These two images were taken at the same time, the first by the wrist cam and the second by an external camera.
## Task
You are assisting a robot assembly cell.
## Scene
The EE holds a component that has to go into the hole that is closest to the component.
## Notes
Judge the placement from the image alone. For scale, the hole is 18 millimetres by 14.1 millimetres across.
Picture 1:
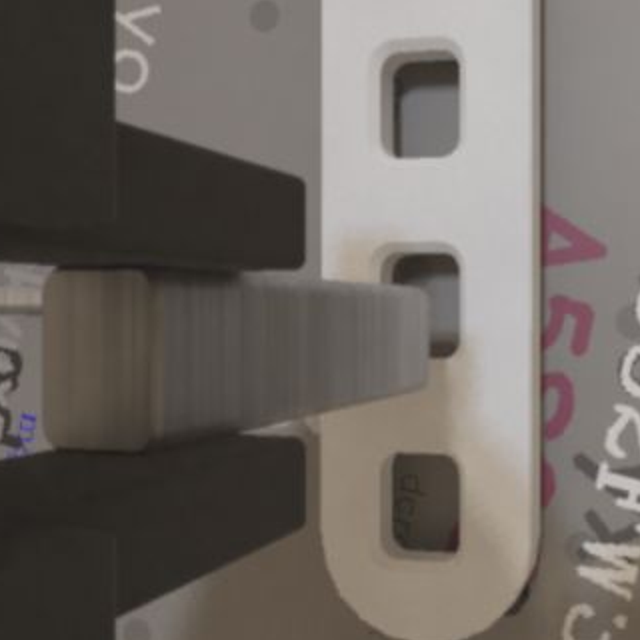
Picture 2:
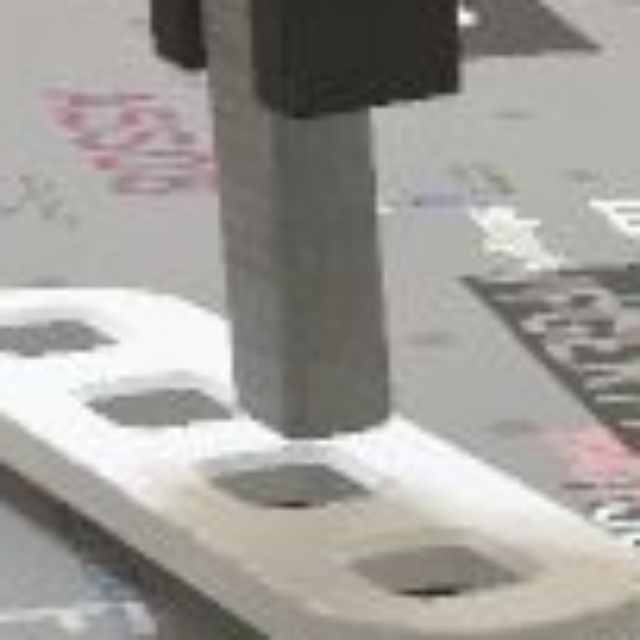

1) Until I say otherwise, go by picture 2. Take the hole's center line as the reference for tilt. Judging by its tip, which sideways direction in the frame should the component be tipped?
Left
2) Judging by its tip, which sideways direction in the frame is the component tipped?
Right
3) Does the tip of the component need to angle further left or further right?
Further left
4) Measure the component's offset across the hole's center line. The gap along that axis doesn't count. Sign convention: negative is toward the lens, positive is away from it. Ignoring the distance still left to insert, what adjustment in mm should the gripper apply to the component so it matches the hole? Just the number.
5
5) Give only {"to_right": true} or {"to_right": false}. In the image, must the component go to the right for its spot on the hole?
{"to_right": false}
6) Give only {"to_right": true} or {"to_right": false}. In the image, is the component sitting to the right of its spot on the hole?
{"to_right": true}
